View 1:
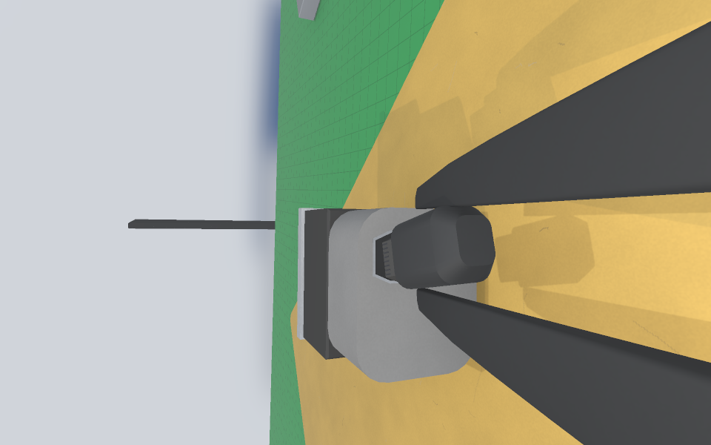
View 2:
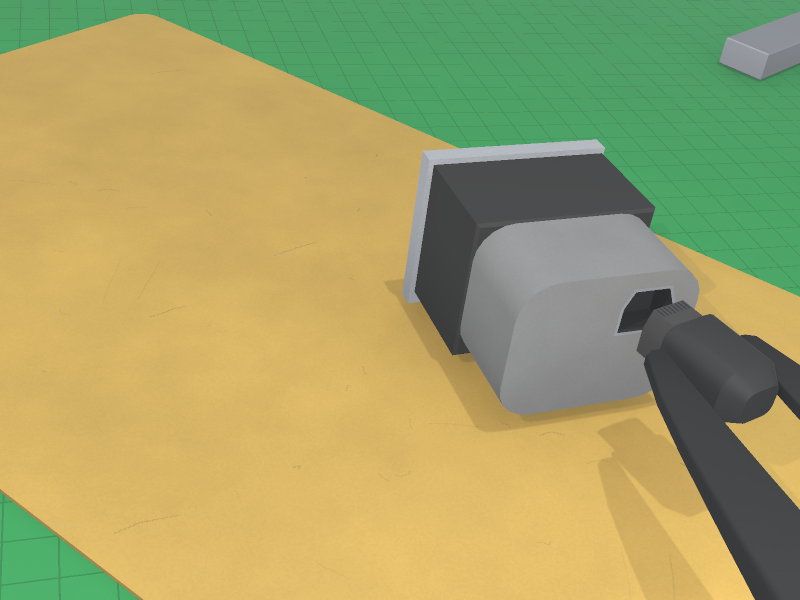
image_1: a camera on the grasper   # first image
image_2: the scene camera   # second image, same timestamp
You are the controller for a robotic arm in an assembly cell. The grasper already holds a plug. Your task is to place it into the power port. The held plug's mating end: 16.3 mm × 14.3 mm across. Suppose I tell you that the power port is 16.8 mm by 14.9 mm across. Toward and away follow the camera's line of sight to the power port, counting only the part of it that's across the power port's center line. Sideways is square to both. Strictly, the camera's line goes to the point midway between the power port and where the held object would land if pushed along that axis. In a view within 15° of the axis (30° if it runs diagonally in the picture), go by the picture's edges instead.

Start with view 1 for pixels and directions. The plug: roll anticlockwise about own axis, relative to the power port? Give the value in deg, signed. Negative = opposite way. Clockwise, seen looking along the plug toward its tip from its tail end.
1.7

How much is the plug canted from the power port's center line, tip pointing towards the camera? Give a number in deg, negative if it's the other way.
-2.1

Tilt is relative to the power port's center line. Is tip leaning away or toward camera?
away

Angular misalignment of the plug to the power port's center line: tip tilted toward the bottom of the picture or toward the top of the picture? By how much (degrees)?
Down, 11.3 degrees

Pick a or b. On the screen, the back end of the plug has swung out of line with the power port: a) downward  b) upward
b

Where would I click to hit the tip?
[402, 258]

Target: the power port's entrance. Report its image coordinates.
[394, 256]

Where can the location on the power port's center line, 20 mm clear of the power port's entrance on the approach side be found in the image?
[424, 261]

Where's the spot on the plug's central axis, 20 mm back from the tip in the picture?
[435, 250]

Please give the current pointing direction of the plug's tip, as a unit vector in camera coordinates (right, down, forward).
[-0.36, 0.20, 0.91]

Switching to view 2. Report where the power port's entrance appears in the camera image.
[647, 310]

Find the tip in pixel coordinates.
[662, 323]

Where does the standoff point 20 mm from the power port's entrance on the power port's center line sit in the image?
[682, 351]

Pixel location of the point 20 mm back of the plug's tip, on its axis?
[710, 364]

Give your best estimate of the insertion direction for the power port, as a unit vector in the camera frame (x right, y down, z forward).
[-0.33, -0.58, 0.74]

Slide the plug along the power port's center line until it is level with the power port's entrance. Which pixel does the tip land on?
[647, 307]

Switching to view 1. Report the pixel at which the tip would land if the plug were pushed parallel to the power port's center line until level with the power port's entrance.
[391, 257]

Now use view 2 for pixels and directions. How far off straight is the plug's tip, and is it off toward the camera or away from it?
8.0°, toward the camera

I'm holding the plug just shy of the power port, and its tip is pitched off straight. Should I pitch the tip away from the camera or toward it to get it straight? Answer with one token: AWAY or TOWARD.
AWAY
